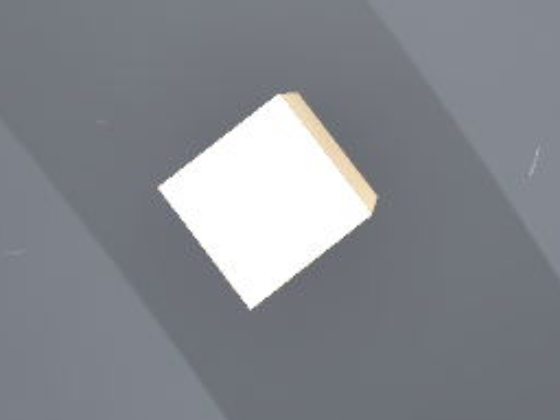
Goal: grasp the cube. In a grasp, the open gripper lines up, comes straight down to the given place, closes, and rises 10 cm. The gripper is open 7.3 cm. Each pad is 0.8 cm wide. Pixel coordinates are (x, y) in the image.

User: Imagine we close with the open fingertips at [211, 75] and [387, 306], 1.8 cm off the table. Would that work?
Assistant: Yes.
